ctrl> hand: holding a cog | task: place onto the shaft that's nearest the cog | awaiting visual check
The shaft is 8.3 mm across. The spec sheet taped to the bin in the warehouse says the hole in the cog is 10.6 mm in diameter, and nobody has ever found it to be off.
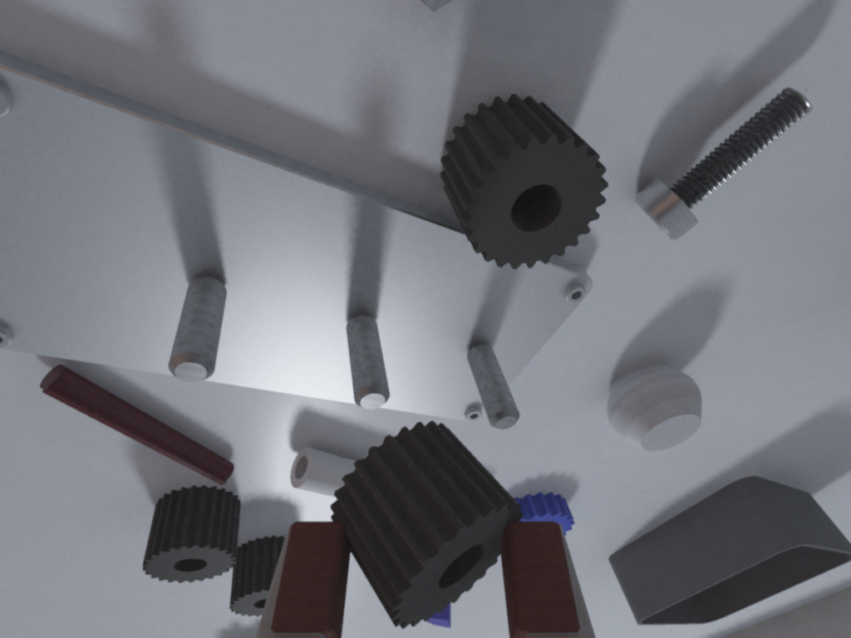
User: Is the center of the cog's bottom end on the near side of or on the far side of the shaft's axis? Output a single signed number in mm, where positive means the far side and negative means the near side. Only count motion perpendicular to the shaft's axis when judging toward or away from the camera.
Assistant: 2.8
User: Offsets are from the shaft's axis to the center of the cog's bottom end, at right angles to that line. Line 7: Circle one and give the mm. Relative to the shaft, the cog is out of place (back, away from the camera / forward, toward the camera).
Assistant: Back, away from the camera, 2.8 mm
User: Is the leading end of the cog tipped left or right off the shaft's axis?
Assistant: left
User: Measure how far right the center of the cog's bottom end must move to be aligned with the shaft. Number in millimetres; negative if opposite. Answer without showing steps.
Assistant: -2.3
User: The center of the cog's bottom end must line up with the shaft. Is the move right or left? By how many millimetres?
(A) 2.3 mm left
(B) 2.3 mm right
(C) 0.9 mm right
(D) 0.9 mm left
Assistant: A
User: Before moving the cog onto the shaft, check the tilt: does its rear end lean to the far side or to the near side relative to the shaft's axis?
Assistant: near side
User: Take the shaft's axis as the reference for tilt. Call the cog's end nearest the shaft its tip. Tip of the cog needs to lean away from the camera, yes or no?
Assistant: No
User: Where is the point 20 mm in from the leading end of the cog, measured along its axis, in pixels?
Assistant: (455, 557)
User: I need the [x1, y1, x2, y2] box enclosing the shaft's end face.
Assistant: [360, 393, 385, 409]
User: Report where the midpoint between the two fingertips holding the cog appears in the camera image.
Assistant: (425, 533)
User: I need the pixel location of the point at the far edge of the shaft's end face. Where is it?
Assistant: (374, 409)
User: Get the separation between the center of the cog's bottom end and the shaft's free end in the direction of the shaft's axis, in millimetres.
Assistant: 17.9 mm
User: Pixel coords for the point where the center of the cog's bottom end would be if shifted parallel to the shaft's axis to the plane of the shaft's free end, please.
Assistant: (383, 407)
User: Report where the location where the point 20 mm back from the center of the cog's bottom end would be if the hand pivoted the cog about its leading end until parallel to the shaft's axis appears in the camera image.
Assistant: (412, 579)
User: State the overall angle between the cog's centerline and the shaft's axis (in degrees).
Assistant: 25°
